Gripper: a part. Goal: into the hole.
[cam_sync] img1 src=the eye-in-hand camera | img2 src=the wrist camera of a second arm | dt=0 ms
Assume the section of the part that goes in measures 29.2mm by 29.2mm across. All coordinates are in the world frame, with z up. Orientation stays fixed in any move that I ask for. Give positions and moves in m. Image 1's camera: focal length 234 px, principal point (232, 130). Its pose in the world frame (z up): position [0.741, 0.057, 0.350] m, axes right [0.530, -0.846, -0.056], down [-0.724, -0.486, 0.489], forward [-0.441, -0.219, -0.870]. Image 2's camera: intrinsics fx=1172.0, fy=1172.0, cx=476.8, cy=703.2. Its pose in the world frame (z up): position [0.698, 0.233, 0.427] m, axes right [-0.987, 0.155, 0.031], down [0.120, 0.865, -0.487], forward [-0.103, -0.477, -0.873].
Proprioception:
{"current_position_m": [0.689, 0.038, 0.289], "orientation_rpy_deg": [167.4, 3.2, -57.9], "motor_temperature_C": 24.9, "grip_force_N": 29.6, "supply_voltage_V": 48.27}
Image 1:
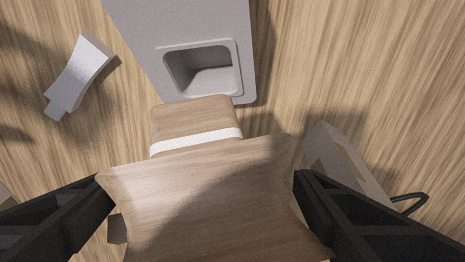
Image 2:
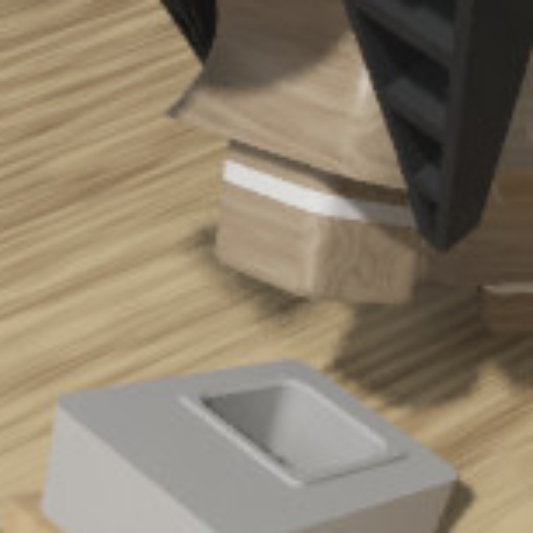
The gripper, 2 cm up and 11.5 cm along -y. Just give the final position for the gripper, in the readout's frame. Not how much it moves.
[0.689, -0.077, 0.309]
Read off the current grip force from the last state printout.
29.6 N
